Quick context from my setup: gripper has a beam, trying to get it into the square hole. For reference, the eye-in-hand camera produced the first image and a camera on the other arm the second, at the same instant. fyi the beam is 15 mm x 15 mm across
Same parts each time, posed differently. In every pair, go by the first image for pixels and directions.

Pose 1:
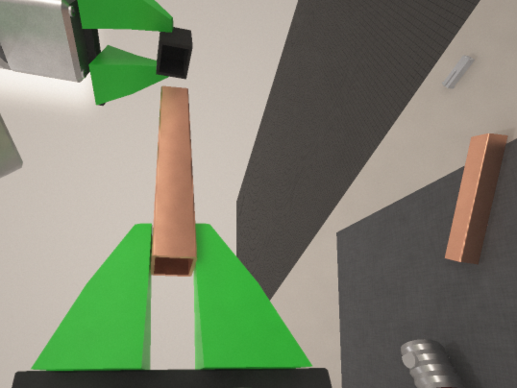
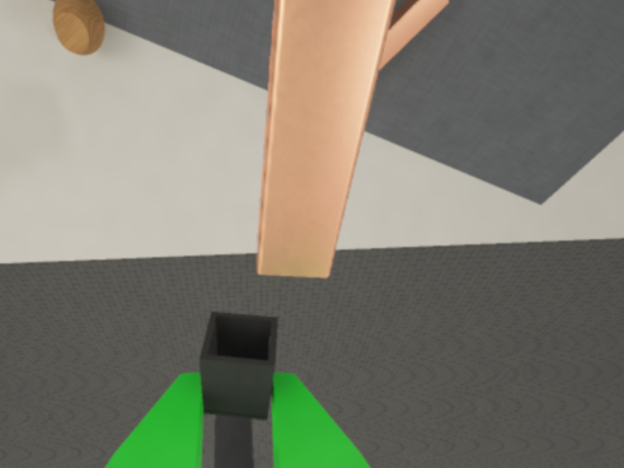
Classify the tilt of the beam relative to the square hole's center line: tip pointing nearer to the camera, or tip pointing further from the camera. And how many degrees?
0 degrees
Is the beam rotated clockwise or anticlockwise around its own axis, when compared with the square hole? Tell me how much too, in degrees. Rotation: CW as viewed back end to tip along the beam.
anticlockwise, 4 degrees

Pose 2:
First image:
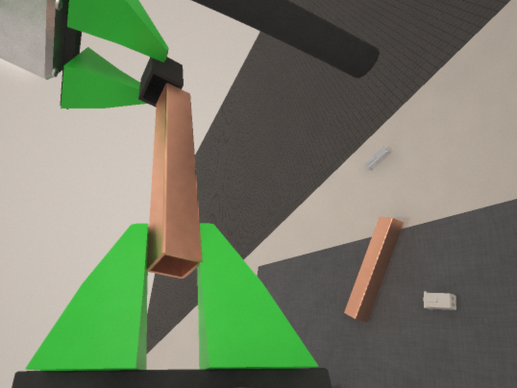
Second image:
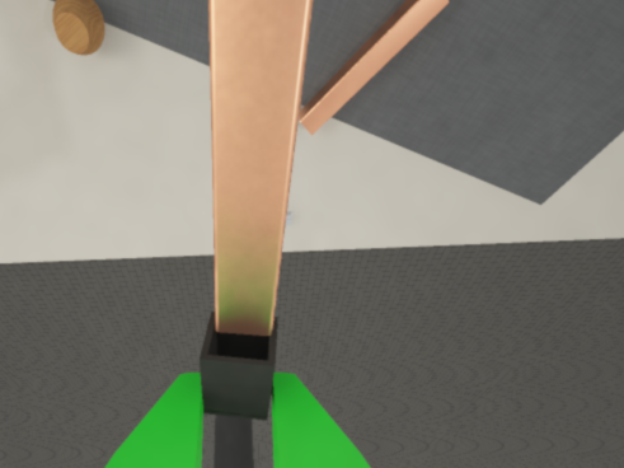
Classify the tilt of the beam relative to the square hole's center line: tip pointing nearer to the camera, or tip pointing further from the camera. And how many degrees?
0 degrees
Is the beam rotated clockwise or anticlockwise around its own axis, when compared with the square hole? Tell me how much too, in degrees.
anticlockwise, 1 degree

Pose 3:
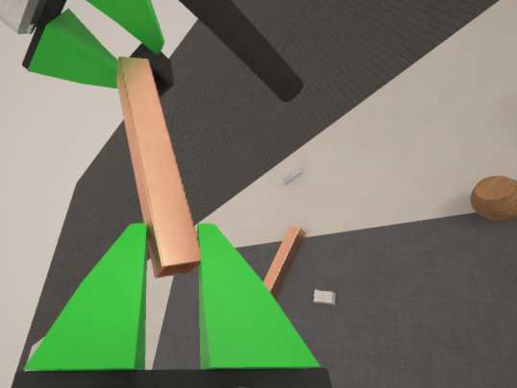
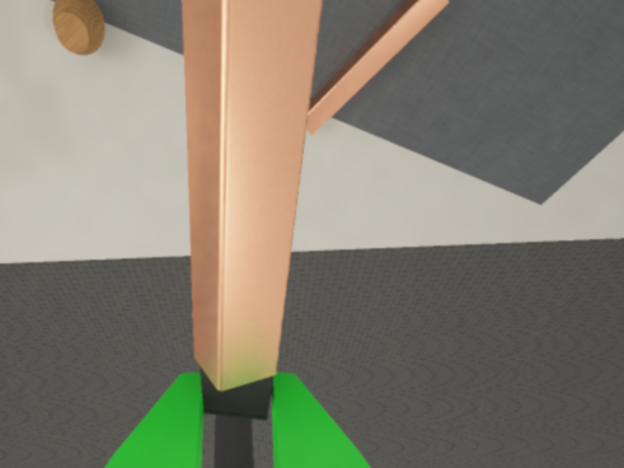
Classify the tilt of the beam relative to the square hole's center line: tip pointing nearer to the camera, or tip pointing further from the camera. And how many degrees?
nearer, 7 degrees
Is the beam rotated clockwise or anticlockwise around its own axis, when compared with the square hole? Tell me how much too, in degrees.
anticlockwise, 34 degrees

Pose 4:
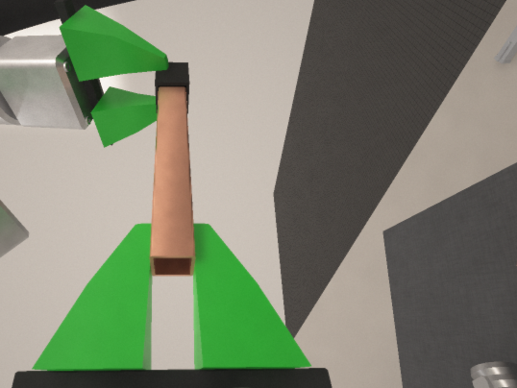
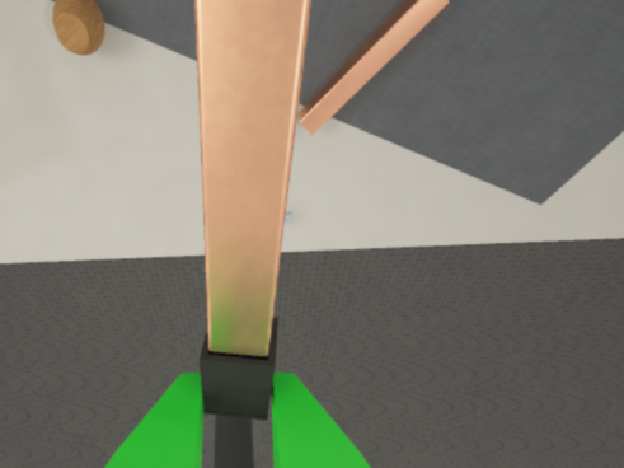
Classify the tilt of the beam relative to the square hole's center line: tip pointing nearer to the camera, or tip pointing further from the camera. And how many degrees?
0 degrees
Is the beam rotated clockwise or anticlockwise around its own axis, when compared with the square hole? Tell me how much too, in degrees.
0 degrees

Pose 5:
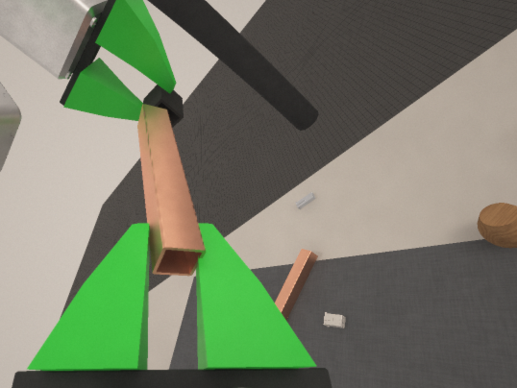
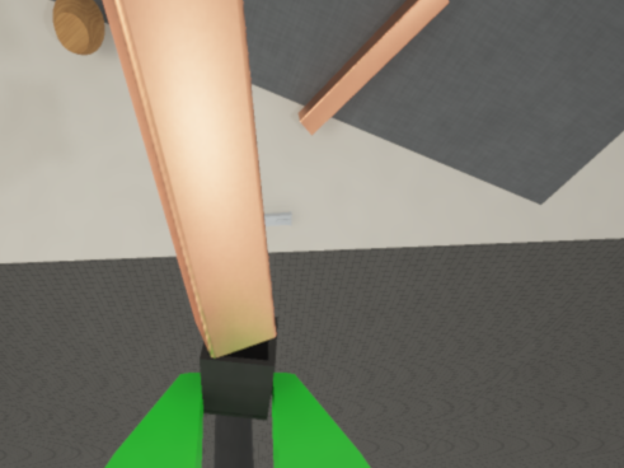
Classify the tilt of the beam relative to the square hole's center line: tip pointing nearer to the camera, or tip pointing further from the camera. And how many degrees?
further, 8 degrees
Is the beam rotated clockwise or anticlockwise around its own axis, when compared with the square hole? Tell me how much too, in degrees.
anticlockwise, 26 degrees
